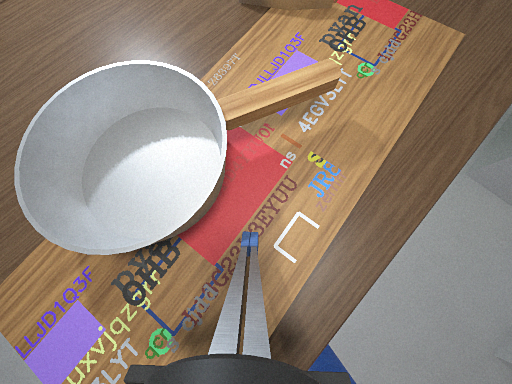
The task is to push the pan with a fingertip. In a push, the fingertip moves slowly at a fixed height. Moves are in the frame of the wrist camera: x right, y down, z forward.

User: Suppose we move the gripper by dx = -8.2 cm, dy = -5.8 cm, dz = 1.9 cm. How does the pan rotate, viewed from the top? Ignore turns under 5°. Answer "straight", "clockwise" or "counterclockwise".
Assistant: straight

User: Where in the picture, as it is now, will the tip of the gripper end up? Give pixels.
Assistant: [162, 169]

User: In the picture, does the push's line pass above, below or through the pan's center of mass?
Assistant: Through it

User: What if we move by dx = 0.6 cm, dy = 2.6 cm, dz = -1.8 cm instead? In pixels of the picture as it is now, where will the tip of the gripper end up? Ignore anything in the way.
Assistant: [257, 277]

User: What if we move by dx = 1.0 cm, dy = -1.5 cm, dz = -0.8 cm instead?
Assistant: [262, 220]
